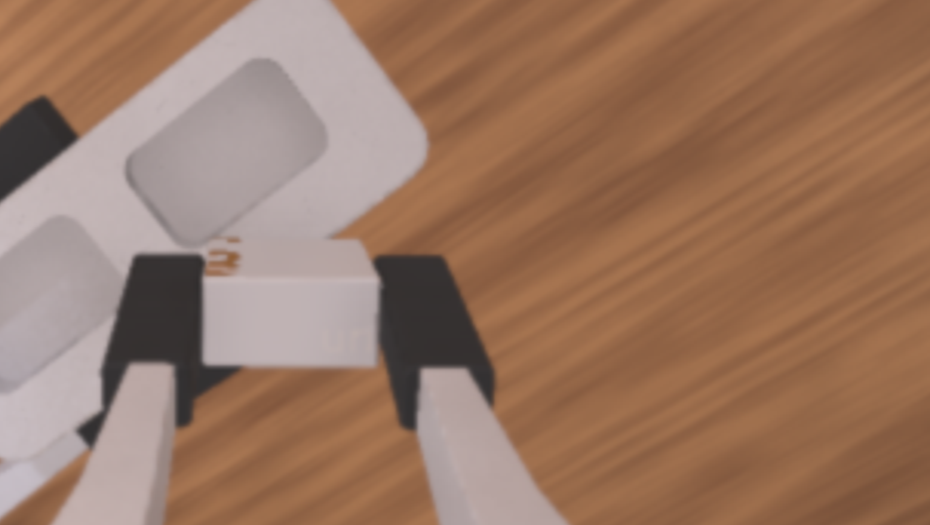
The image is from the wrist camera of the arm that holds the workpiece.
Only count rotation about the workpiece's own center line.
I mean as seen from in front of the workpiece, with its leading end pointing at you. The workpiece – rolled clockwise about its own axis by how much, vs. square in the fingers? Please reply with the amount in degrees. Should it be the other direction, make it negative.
0
